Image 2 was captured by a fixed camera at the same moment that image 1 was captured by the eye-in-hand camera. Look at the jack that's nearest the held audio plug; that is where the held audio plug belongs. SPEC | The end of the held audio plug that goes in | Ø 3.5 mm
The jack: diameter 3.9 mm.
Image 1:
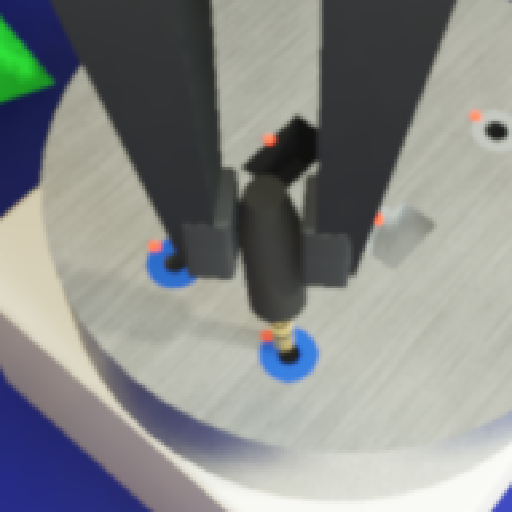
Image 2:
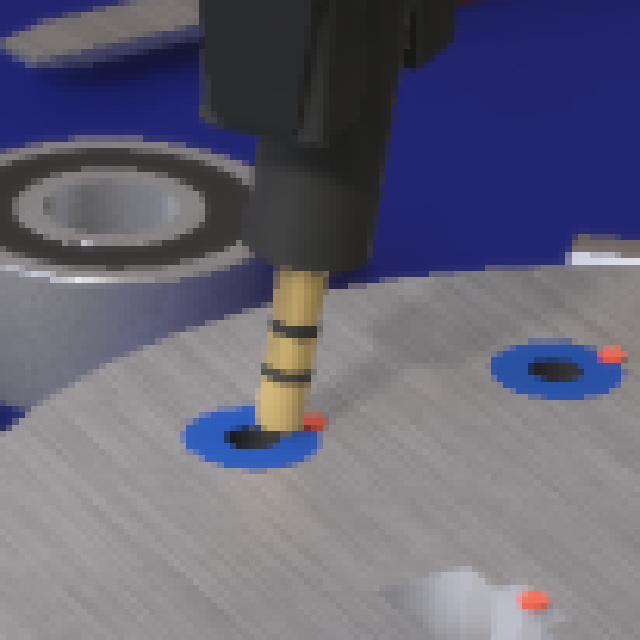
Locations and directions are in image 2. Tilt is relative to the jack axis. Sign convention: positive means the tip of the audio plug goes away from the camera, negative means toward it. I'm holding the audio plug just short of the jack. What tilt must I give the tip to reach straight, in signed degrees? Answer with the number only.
2
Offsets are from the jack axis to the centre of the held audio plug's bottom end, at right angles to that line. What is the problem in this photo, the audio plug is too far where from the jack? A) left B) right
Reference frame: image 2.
B
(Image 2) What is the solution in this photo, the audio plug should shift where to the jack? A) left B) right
A
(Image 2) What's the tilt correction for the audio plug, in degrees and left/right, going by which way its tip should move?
6° right
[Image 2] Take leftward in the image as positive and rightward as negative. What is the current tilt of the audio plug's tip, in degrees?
6°
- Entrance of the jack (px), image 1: (288, 354)
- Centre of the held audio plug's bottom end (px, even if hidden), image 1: (283, 343)
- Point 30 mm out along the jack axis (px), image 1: (292, 266)
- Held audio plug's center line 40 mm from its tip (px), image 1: (264, 195)
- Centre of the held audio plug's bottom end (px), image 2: (278, 428)
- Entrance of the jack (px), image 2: (252, 438)
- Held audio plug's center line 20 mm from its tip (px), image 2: (319, 167)
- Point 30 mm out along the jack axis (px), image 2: (267, 44)
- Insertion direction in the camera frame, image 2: [0.00, 0.87, 0.50]
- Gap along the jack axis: 0.7 mm
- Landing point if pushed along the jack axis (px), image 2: (278, 437)
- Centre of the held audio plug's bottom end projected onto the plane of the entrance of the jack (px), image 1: (283, 344)
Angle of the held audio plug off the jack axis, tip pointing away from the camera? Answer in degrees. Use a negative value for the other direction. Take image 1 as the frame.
-5
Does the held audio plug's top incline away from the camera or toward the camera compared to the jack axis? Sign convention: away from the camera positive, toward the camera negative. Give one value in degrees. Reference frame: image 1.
5
